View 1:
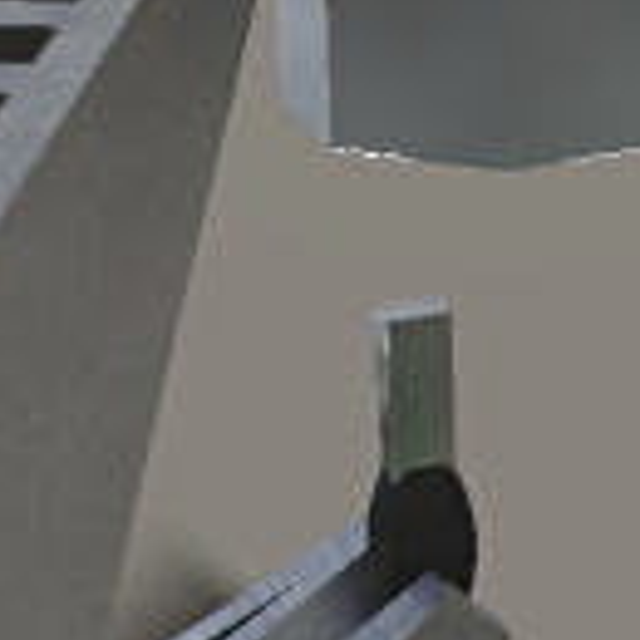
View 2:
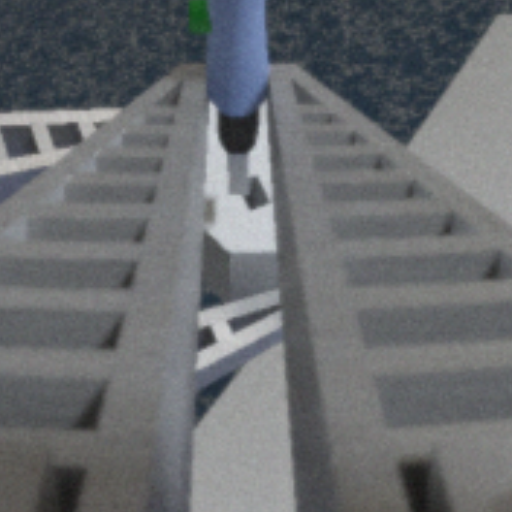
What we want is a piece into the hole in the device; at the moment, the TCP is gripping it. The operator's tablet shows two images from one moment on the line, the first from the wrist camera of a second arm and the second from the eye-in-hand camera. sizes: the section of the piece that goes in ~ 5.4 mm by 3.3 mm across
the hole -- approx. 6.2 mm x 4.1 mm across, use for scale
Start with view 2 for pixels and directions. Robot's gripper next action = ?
Roll the piece 22° anticlockwise, as seen from its tail end. Move the piece 2 mm to the right and 5 mm further from the camera. Then slide it straight in.
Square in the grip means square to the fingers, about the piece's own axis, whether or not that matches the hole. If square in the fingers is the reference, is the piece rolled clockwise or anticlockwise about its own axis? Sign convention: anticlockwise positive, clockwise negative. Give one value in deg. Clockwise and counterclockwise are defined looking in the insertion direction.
0
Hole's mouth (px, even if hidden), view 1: x=454, y=116
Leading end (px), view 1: x=413, y=308
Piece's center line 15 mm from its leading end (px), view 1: x=419, y=470
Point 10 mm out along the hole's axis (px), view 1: x=457, y=232
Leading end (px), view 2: x=238, y=180
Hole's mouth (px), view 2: x=253, y=192
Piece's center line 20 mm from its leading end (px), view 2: x=237, y=121
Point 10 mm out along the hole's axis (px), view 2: x=253, y=167
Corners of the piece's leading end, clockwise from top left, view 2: x=228, y=165, x=248, y=165, x=248, y=195, x=228, y=195
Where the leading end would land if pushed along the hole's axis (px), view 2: x=238, y=217
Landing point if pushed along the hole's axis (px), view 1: x=407, y=133
